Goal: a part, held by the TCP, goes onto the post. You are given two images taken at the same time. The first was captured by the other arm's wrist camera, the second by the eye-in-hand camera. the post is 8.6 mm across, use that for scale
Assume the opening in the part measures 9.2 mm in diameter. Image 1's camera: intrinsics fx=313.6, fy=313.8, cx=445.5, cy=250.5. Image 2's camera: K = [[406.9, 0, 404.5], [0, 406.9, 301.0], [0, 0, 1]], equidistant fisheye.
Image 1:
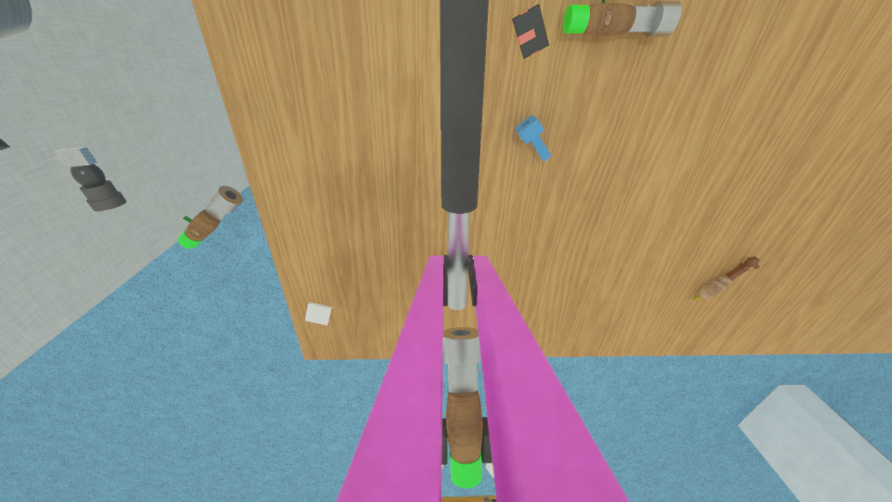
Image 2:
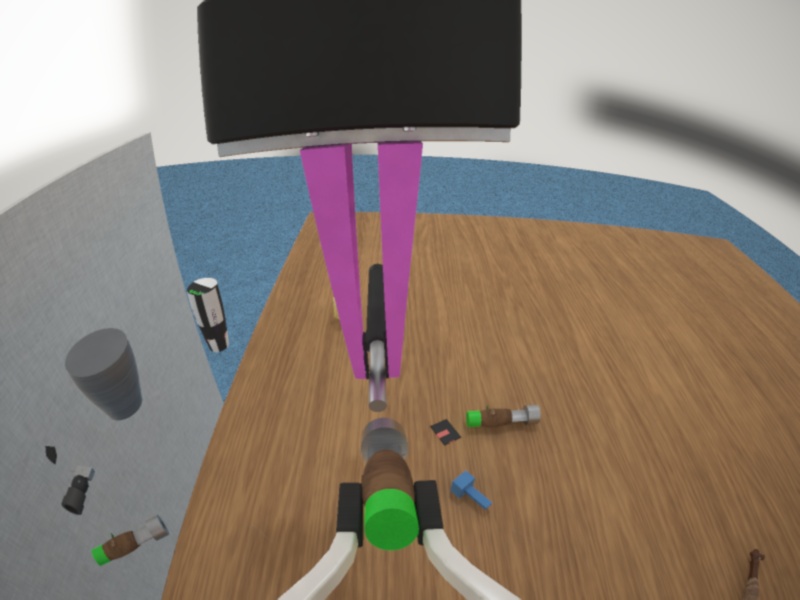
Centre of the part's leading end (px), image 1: [461, 332]
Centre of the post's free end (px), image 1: [456, 303]
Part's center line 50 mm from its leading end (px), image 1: [464, 435]
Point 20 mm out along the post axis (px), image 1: [456, 336]
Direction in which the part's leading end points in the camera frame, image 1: [-0.04, -1.00, -0.04]
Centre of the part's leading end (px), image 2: [383, 437]
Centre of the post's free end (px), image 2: [377, 406]
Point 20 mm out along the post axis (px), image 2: [378, 439]
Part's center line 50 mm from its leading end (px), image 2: [388, 495]
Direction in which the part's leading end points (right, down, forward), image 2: [-0.08, -0.06, 0.99]
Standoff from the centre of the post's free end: 19 mm
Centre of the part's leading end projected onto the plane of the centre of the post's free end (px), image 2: [382, 407]
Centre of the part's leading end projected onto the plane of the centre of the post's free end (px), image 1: [462, 302]

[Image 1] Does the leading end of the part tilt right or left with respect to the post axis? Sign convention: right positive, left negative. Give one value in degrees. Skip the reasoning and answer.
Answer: -4

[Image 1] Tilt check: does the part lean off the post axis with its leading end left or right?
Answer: Left

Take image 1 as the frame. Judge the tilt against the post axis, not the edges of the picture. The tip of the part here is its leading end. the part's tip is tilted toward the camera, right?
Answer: no

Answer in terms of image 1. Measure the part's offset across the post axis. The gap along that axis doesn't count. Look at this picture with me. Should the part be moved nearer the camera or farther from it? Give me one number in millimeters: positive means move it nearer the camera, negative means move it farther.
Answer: +1 mm

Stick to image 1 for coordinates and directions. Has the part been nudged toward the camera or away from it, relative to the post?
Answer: Away from it

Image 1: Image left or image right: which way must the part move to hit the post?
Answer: Image left

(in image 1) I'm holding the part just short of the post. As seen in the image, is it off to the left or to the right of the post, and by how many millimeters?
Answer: To the right, 2 mm
